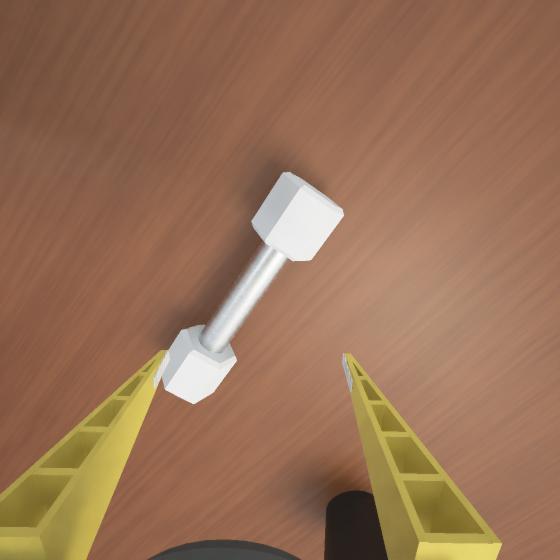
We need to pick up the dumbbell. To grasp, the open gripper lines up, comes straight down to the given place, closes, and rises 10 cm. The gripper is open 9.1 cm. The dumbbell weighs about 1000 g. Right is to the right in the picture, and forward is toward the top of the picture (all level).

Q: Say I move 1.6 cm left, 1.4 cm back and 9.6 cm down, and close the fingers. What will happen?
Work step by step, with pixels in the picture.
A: Open fingertips: (186, 301) and (301, 303)
Their height above the table: 1.7 cm
Way in: clear.
The fingers overlap it by 1.7 cm from their tips.
Width at the pads: 3.1 cm
Once gripped, the pads press on it about 30° from head-on.
Weight: about 1000 g
Center of mass: (243, 296), 0.9 cm horizontally from the middle of where it's gripped
That's more twist than the pads can resist.
Answer: It swings in the fingers, since they grip too far from its center of mass.
